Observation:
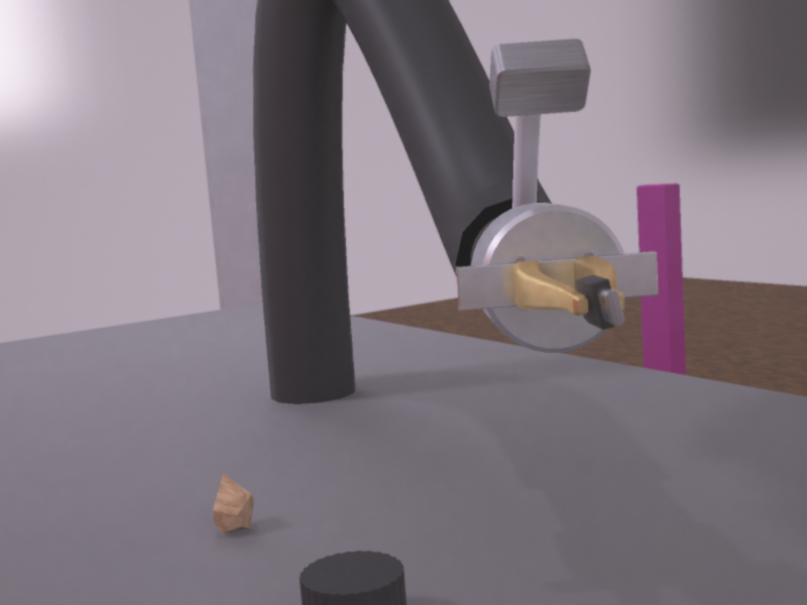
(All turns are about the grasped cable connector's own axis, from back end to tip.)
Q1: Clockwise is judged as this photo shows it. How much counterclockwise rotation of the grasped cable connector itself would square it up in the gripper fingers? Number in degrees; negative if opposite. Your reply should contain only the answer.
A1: -11
